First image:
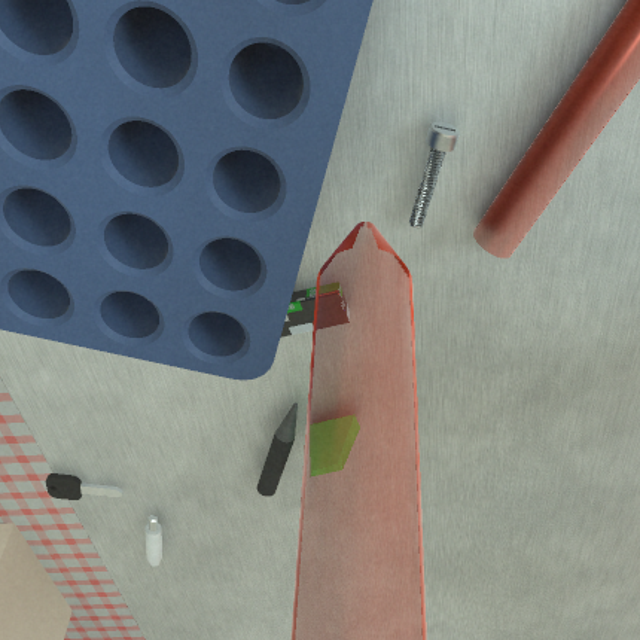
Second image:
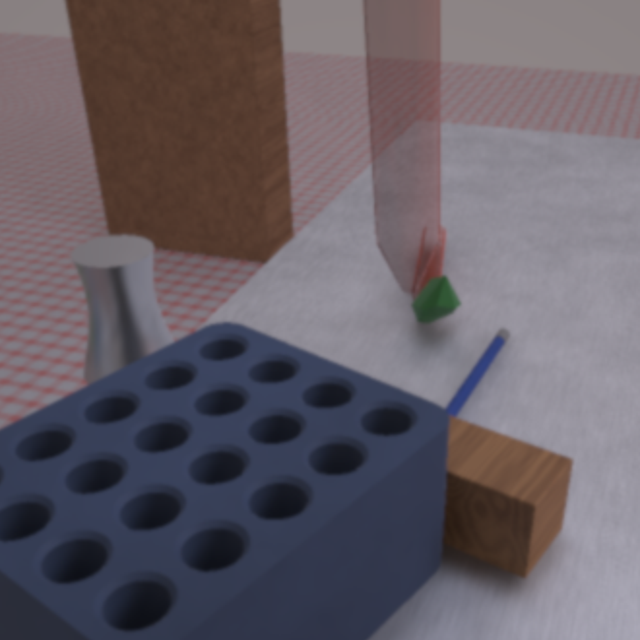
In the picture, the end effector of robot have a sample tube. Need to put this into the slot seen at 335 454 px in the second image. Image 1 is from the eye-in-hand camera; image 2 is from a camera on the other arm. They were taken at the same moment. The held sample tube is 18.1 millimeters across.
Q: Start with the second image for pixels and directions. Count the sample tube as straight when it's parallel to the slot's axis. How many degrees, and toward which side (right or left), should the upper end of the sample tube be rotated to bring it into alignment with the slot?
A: 3° to the right
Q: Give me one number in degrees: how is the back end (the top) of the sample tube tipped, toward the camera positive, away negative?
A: +6°
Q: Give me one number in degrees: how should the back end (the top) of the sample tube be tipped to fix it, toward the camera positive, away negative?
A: -6°
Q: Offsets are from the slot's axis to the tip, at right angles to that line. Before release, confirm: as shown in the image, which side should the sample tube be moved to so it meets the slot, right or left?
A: Left
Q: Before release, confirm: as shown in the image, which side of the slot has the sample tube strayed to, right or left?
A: Right
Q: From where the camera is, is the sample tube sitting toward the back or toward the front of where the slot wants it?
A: front
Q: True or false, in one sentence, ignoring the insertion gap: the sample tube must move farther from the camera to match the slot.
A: True, it must move farther from the camera.
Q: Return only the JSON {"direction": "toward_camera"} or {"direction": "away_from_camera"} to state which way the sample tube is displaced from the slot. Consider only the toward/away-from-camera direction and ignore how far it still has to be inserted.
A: {"direction": "toward_camera"}
